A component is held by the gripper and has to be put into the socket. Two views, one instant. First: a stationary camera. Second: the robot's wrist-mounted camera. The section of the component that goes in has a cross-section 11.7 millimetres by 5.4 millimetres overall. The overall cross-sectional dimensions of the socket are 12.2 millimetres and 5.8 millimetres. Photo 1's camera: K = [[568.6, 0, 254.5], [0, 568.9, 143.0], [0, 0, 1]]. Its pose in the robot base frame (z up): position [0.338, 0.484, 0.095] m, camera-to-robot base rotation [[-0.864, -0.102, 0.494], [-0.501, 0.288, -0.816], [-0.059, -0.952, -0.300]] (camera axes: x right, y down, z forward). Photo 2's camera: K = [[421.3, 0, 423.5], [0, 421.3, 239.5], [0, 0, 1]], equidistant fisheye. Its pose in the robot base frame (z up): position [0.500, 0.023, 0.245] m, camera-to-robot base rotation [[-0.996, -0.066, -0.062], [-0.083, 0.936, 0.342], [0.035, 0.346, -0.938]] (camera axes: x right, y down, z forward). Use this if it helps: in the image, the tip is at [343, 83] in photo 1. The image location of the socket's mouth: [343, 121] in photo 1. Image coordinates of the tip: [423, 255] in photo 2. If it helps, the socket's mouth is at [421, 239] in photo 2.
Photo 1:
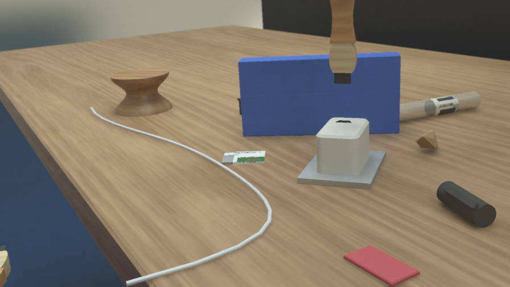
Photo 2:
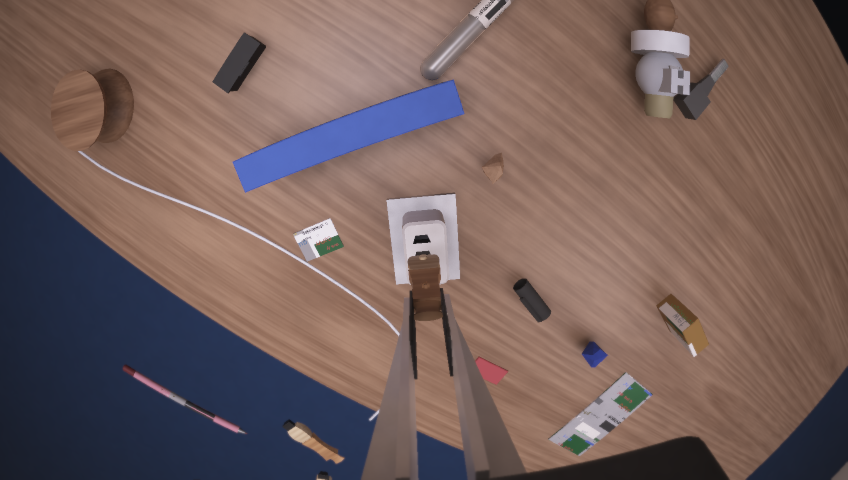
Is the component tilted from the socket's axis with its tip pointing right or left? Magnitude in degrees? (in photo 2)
0.0°
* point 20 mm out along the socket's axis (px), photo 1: [343, 93]
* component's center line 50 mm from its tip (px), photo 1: [342, 9]
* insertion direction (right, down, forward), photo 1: [0.06, 0.95, 0.30]
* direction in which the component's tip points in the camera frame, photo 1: [0.06, 0.95, 0.30]
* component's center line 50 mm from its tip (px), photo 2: [426, 293]
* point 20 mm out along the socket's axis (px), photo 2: [422, 250]
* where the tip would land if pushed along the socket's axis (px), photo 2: [421, 239]
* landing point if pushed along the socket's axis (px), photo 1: [343, 121]
